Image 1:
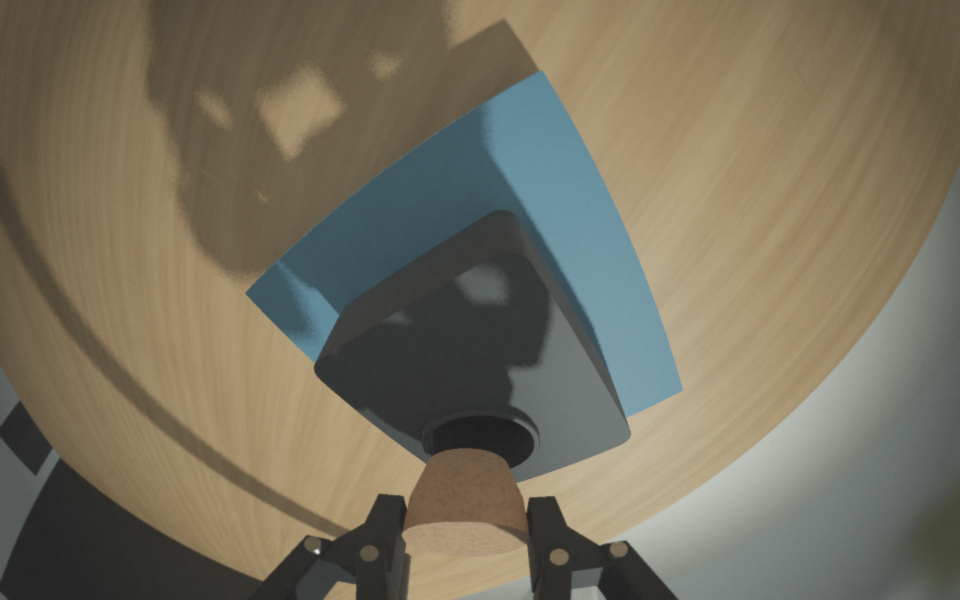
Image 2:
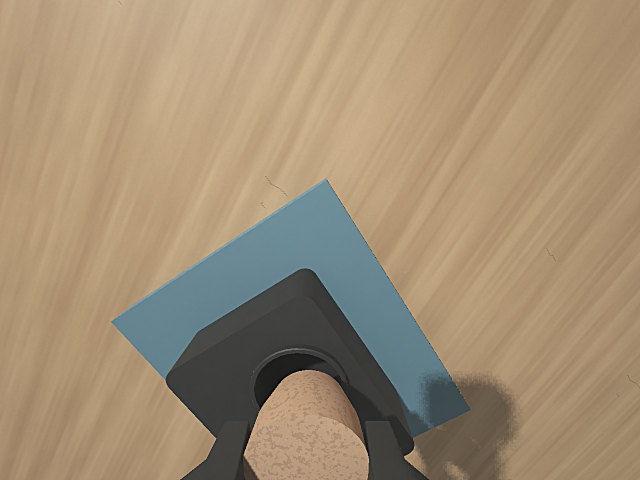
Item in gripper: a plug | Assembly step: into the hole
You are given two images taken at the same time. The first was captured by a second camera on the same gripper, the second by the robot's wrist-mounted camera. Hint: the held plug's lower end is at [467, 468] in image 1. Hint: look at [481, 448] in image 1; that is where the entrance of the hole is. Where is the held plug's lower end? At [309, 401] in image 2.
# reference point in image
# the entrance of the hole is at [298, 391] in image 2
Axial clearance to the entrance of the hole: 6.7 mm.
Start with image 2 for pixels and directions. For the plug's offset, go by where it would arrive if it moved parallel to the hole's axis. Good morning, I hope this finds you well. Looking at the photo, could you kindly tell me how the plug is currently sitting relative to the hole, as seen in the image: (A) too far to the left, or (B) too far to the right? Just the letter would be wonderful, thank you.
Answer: B
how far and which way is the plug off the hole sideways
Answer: 4.1 mm right
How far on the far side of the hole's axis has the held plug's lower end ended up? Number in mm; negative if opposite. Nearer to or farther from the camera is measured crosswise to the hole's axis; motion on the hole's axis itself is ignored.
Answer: -2.4
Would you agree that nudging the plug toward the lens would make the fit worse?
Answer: Yes
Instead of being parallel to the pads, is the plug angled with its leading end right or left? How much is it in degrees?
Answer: 0 deg
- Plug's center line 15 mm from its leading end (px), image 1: [466, 512]
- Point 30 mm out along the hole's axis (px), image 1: [481, 535]
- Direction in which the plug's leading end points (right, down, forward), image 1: [0.00, -0.57, 0.82]
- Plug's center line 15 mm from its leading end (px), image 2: [307, 437]
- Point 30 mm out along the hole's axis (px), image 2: [291, 471]
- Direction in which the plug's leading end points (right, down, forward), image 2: [0.00, -0.23, 0.97]
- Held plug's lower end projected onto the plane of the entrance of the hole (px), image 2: [309, 387]
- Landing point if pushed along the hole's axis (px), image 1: [467, 451]
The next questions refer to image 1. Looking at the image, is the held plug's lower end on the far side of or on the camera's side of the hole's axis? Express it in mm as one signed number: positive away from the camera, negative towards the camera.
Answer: 2.2
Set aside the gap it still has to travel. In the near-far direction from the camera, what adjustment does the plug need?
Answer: Move it nearer the camera.
